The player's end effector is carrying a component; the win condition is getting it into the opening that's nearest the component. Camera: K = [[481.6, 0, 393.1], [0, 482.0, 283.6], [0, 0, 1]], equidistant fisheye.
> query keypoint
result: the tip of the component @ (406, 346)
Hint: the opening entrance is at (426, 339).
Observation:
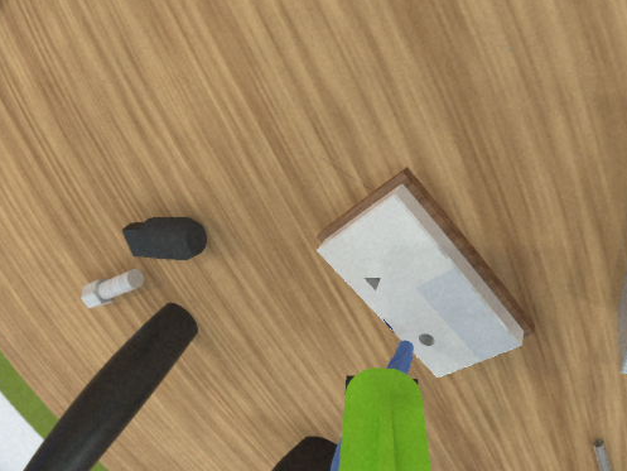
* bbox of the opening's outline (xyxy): [418, 333, 434, 345]
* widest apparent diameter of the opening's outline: 16 px
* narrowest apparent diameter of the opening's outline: 11 px
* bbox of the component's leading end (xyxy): [398, 340, 414, 352]
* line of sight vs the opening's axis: 46°
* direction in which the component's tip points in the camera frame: [0.27, -0.56, 0.78]
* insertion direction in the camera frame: [0.31, -0.58, 0.75]
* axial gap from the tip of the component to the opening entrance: 6 mm
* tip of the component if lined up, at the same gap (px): (421, 352)
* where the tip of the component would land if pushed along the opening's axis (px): (411, 334)
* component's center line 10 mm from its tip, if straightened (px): (397, 367)
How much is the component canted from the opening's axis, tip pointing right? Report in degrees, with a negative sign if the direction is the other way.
-2
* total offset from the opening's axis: 5 mm
